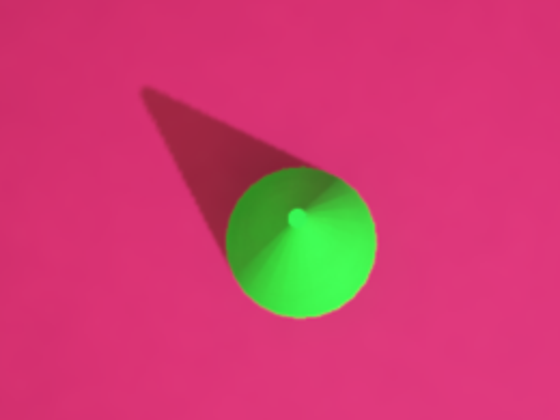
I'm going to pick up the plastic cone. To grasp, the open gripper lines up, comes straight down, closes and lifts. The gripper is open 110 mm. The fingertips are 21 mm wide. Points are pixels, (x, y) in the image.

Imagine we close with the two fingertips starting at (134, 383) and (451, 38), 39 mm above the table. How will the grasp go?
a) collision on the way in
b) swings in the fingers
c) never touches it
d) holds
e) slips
d
